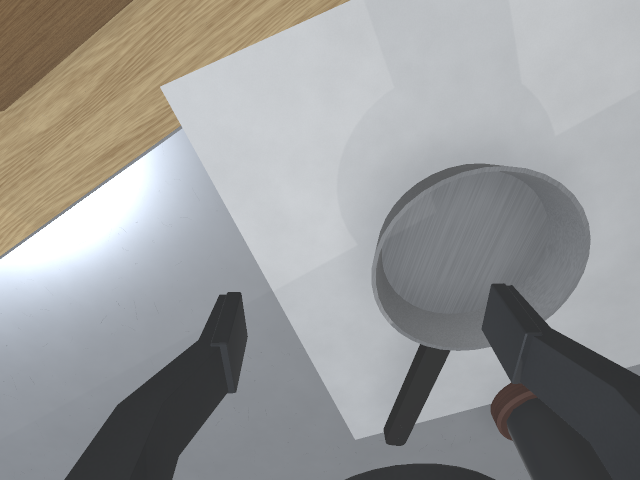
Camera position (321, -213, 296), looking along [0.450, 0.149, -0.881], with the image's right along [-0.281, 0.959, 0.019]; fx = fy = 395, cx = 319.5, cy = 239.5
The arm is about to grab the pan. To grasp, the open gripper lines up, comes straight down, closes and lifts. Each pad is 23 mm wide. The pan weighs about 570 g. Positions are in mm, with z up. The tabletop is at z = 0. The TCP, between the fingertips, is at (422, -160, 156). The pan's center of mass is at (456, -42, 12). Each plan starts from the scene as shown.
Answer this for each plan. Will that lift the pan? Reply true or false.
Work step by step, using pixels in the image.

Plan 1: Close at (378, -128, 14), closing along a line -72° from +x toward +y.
Open fingertips: (328, 152) and (477, 147)
Their height above the table: 14 mm
Way in: a finger hits the pan at (497, 167).
Answer: false

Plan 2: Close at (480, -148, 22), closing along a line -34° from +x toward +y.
Open fingertips: (286, 299) and (390, 226)
Their height above the table: 22 mm
Way in: a finger hits the pan at (392, 221).
Answer: false
